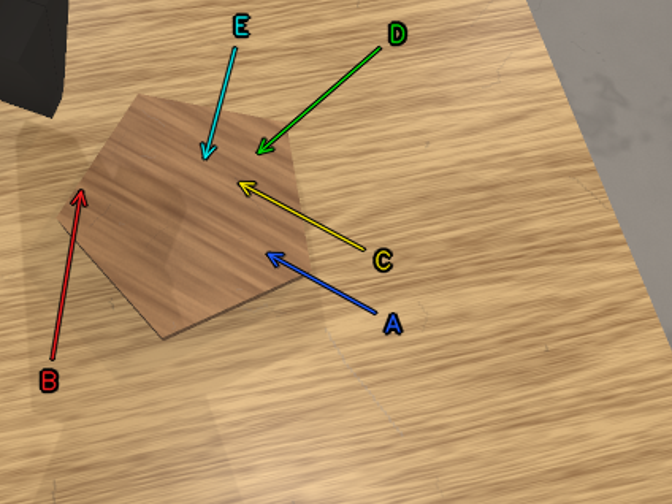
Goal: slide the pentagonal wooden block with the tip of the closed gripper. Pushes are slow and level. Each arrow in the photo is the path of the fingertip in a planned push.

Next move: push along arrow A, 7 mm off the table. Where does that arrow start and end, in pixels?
From [375, 312] to [268, 254]

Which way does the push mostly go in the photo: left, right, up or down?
left

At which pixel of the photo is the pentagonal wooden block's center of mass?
[190, 211]

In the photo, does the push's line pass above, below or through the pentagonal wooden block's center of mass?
Through it

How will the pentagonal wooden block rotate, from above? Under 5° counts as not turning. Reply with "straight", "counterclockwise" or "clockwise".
straight
